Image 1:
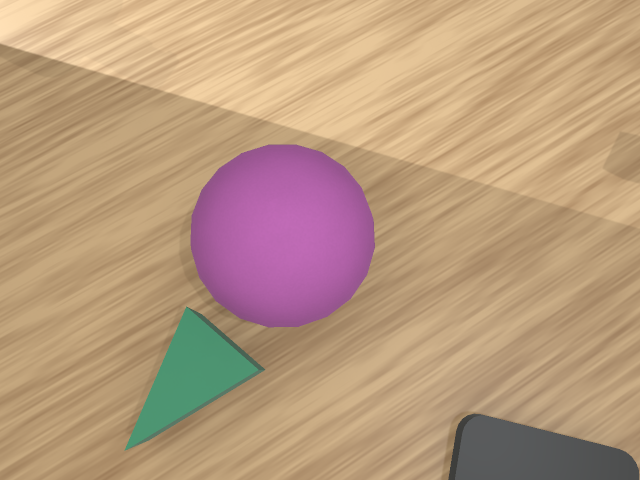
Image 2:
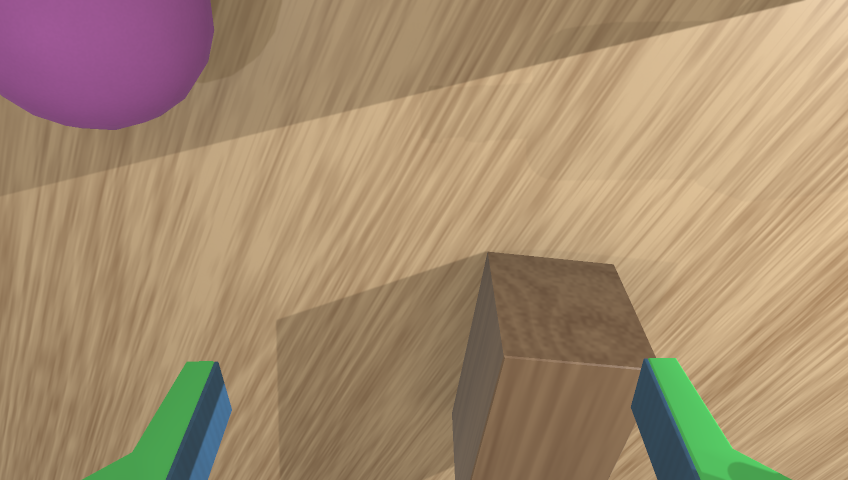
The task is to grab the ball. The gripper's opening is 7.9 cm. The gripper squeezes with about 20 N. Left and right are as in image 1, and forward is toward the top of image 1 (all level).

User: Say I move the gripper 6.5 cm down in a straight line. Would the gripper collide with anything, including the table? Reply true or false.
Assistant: false
